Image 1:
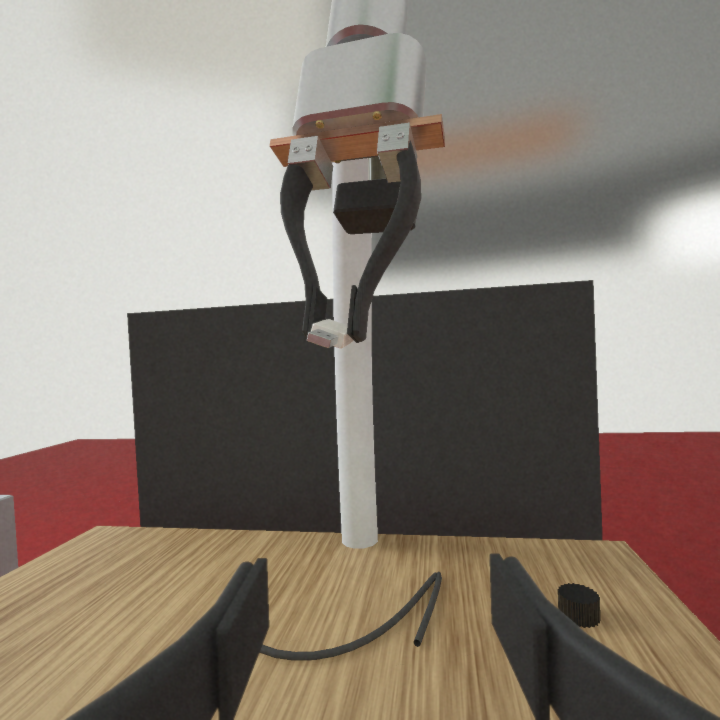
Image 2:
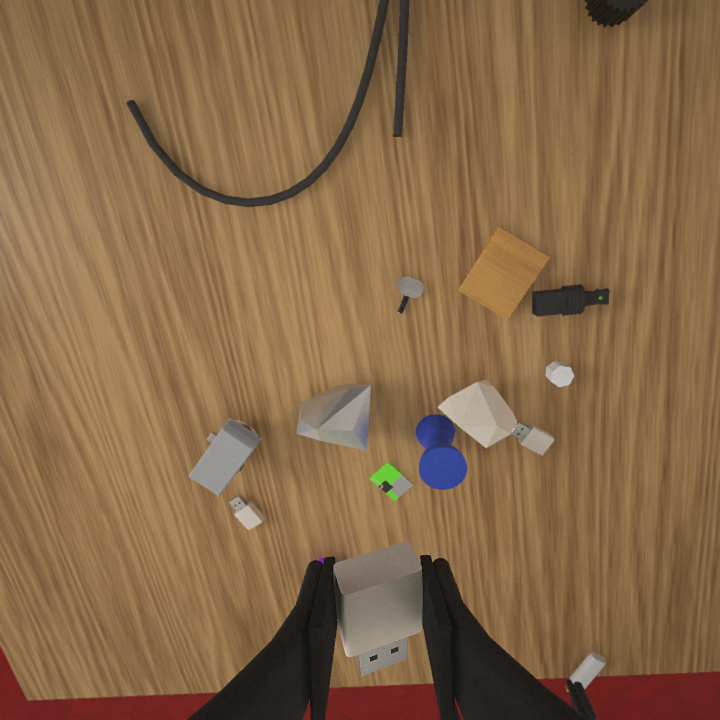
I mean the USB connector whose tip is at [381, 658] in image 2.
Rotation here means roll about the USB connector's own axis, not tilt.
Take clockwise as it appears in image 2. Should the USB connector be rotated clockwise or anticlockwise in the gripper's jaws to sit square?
Clockwise
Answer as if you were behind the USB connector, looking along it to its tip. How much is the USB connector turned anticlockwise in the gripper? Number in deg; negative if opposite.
18
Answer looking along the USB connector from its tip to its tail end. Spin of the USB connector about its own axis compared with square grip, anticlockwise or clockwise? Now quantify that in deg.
18° clockwise
